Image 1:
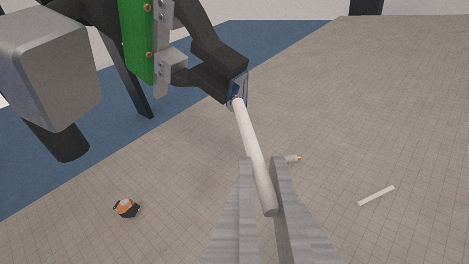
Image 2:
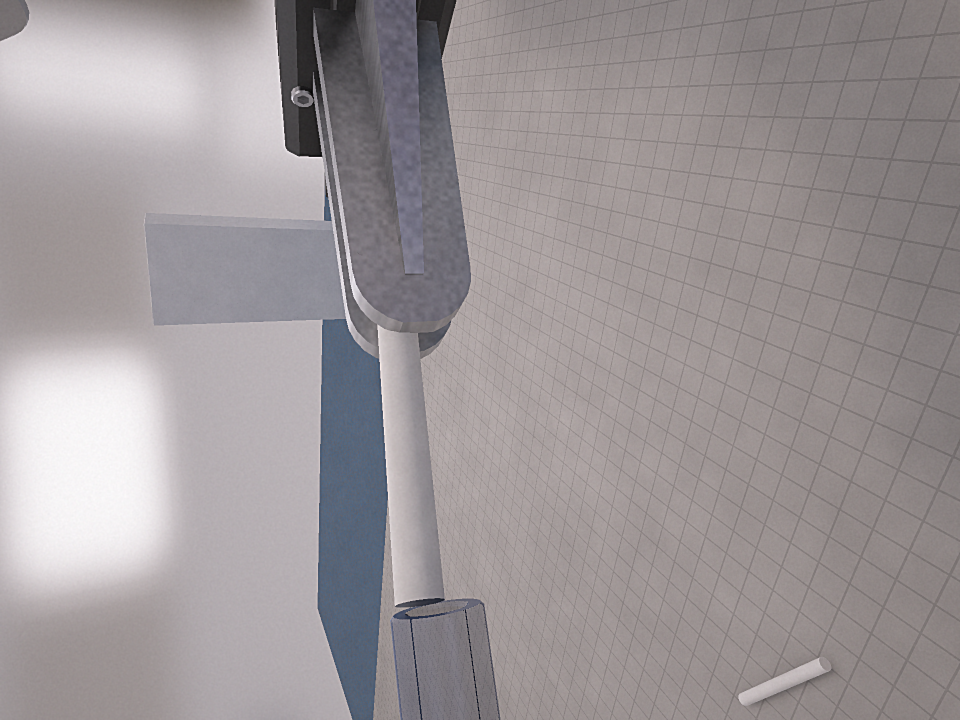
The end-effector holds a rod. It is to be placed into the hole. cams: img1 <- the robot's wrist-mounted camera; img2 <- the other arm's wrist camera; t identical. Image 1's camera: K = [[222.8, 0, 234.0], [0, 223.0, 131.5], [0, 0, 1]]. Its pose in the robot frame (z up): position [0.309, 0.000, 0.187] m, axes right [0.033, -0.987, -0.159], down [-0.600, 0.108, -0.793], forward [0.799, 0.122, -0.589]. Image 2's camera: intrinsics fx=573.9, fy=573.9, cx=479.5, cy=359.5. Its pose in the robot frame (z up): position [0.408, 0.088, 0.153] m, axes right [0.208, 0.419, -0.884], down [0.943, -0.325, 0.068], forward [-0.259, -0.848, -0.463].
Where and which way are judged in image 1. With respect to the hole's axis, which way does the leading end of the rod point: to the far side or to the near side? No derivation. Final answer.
near side
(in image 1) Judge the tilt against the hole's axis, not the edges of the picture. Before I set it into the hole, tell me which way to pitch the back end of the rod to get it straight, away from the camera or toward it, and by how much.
Toward the camera by 3°
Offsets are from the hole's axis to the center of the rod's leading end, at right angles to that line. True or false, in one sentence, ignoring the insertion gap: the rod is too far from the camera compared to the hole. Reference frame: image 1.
False, it is not too far from the camera.
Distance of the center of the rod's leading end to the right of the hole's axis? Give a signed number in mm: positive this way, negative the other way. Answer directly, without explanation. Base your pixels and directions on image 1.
0.7
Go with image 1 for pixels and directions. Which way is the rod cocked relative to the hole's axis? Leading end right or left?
left
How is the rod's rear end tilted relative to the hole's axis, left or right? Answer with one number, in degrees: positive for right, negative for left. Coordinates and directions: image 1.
15
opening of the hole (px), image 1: (236, 104)
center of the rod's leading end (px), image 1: (237, 102)
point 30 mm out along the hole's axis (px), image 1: (232, 140)
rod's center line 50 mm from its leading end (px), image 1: (261, 178)
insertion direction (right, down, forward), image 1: [0.07, -0.64, 0.76]
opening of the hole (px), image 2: (437, 608)
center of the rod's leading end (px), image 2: (420, 603)
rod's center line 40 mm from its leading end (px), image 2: (398, 340)
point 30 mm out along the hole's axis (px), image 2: (409, 382)
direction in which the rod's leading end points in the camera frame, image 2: [0.14, 0.86, -0.48]
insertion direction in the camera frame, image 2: [0.15, 0.96, -0.24]
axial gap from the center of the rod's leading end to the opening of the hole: 0.9 mm
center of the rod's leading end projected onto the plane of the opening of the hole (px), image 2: (420, 610)
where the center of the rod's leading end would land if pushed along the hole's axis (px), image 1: (237, 101)
